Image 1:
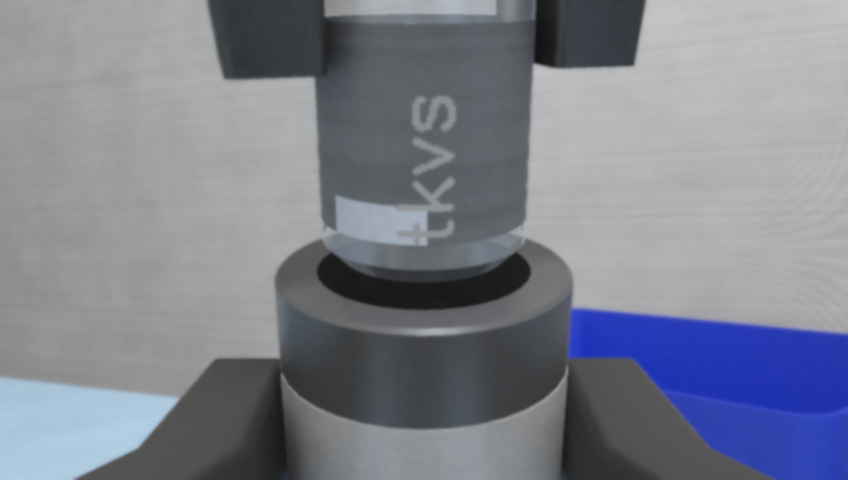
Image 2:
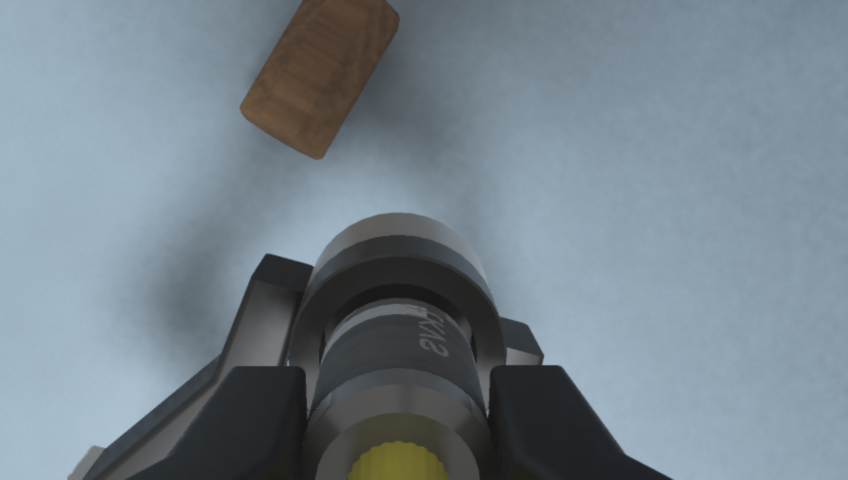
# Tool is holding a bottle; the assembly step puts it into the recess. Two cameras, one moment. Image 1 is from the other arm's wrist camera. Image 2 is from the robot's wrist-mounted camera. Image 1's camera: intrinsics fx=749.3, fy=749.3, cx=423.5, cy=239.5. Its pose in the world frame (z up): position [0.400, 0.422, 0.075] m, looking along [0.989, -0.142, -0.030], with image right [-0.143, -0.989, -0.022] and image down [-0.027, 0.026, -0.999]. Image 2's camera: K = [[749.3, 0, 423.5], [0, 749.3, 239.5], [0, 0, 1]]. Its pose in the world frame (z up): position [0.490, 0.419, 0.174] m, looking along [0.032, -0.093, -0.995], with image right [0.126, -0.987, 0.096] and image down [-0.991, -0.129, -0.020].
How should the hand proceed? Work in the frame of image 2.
It's lined up and straight, so slide it straight in.
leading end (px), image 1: [423, 252]
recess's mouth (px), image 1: [423, 266]
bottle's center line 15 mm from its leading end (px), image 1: [423, 106]
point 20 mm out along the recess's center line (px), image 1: [423, 70]
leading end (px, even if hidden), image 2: [398, 363]
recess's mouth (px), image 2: [398, 358]
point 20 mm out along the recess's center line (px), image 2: [398, 432]
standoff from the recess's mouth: 2 mm
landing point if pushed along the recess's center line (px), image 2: [398, 358]
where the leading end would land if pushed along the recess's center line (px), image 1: [423, 266]
